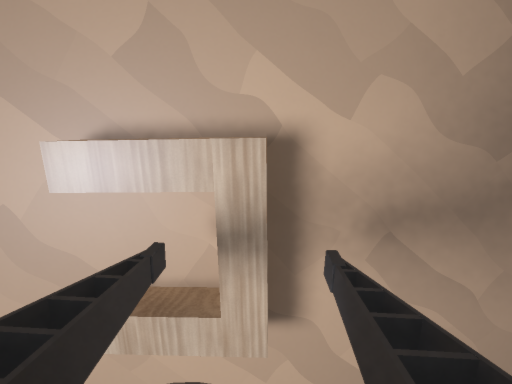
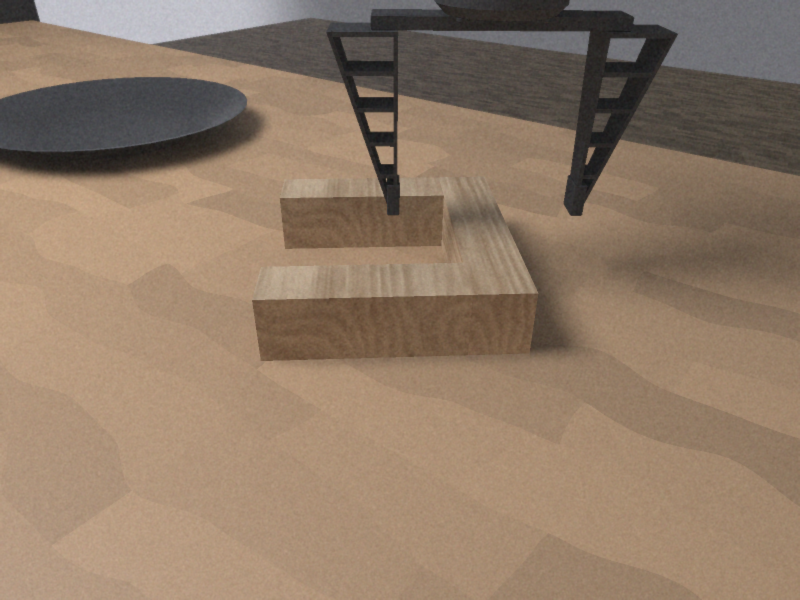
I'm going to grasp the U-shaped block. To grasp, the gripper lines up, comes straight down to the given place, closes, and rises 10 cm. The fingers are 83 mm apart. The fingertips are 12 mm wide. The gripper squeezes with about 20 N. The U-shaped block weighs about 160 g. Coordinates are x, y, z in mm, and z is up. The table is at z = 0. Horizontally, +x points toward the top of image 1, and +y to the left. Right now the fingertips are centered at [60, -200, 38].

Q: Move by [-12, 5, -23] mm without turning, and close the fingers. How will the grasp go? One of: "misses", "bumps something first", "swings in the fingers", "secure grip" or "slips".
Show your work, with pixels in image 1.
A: Open fingertips: [173, 256] and [308, 262]
Their height above the table: 15 mm
Way in: clear.
The fingers overlap it by 16 mm from their tips.
Width at the pads: 27 mm
Once gripped, the pads press on it head-on.
Weight: about 160 g
Center of mass: [190, 246], 35 mm horizontally from the middle of where it's gripped
The pads can hold that.
Answer: secure grip
